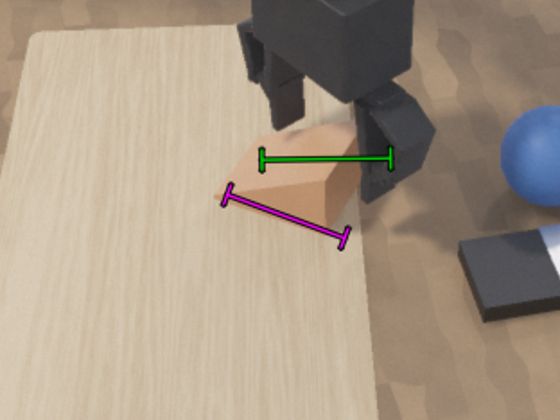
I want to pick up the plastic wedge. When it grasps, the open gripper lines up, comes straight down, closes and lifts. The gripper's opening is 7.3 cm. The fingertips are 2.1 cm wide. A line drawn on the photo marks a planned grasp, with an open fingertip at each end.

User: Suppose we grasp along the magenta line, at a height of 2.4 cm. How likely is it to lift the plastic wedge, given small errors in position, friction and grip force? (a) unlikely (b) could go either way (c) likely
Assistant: a
